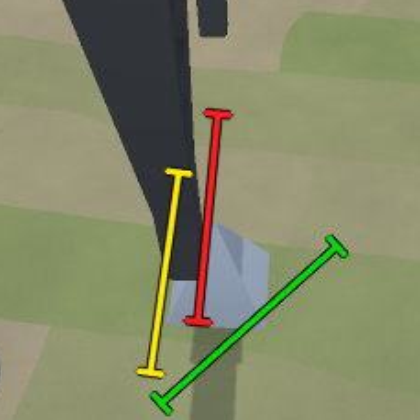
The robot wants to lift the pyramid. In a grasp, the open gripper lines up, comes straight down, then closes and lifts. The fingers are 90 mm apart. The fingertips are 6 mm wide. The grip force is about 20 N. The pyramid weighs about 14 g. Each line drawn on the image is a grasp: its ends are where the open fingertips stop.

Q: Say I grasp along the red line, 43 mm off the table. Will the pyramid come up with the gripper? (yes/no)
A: no
